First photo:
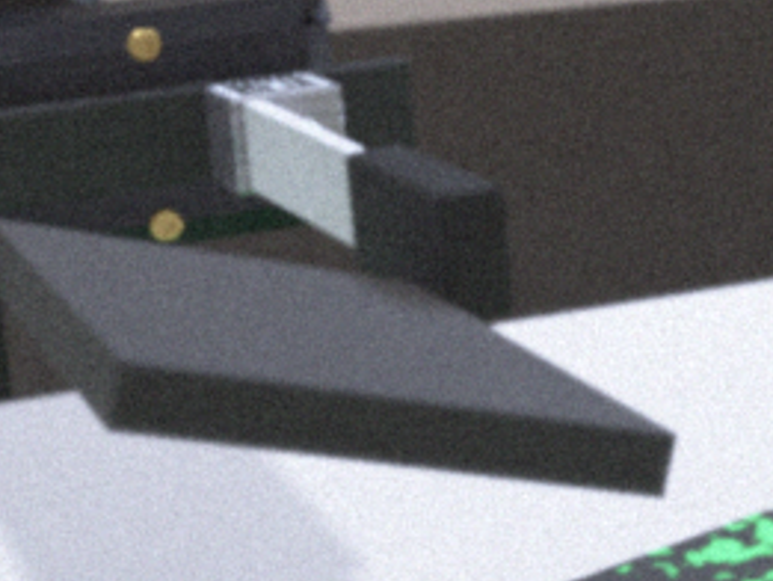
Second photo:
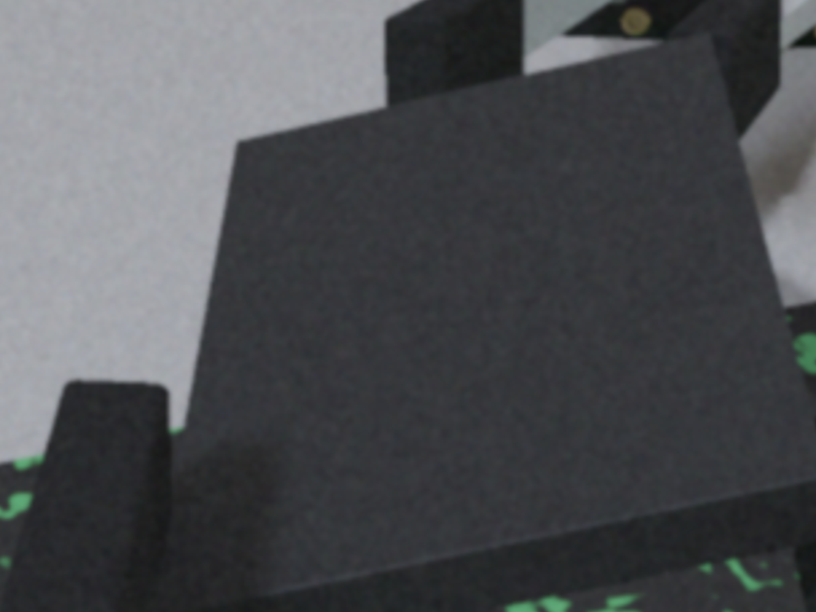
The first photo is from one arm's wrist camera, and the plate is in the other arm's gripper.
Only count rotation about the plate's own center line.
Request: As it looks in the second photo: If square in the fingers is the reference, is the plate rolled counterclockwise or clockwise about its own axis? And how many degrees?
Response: 18° counterclockwise
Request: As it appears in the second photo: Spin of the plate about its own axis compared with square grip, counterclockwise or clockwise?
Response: counterclockwise
